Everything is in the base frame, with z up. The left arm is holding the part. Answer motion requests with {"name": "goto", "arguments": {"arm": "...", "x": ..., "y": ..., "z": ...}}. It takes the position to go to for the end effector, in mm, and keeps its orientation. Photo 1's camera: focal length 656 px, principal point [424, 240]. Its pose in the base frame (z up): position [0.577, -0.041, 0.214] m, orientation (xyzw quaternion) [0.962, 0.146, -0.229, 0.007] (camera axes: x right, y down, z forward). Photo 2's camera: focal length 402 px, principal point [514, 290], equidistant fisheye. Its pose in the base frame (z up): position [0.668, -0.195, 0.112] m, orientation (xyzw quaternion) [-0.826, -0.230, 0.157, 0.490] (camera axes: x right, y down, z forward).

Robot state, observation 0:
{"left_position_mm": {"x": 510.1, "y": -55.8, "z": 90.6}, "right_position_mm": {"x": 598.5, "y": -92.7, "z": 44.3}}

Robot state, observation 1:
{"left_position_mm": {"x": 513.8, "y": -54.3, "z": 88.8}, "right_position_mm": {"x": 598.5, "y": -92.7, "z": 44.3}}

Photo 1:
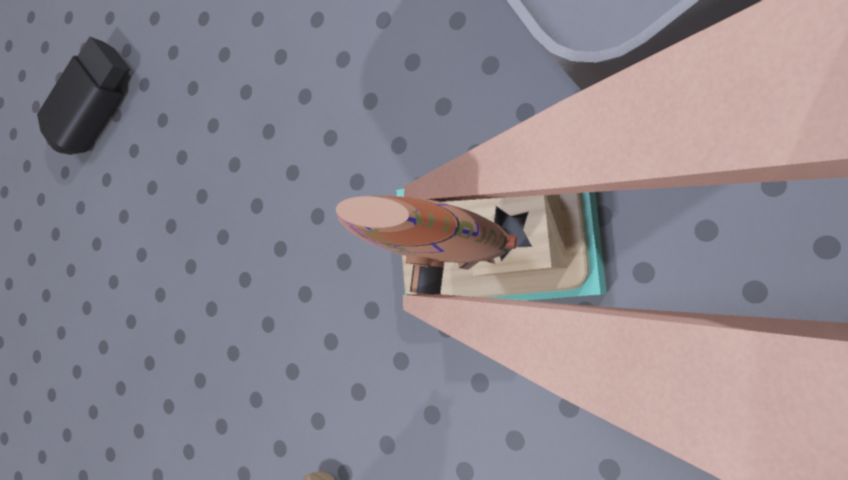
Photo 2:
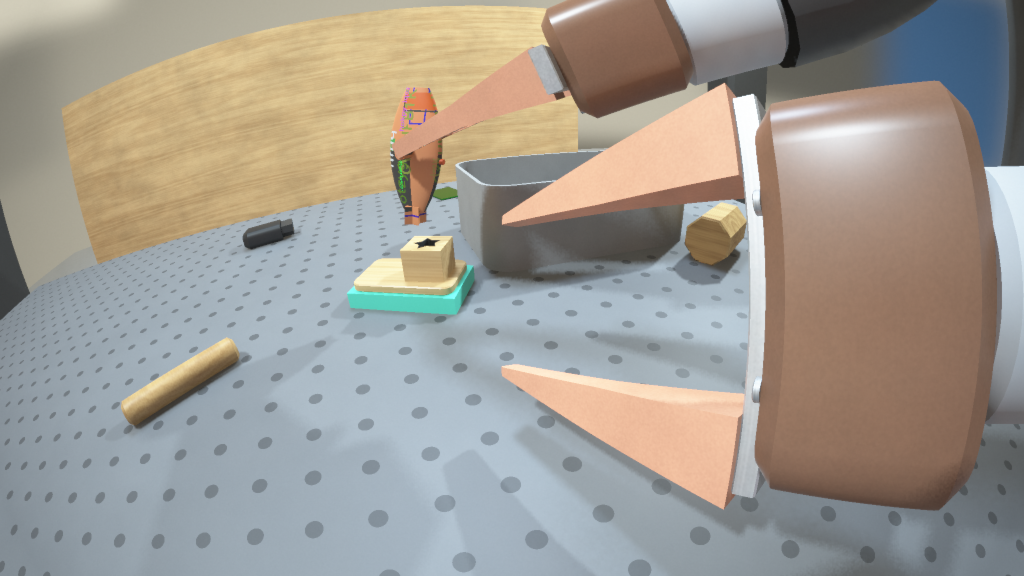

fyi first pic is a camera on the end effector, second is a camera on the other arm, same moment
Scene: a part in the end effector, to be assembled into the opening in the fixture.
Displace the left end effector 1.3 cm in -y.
{"name": "goto", "arguments": {"arm": "left", "x": 513.8, "y": -67.3, "z": 88.8}}
